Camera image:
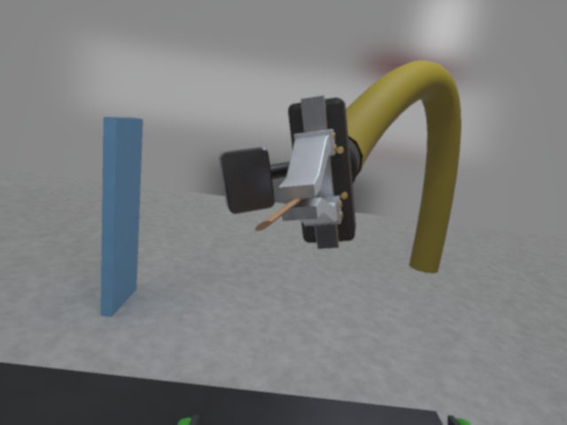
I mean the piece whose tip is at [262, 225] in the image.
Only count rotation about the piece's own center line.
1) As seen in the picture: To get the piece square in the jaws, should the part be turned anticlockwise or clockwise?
clockwise
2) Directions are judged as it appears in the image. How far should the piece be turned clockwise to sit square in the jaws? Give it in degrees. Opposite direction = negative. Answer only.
24
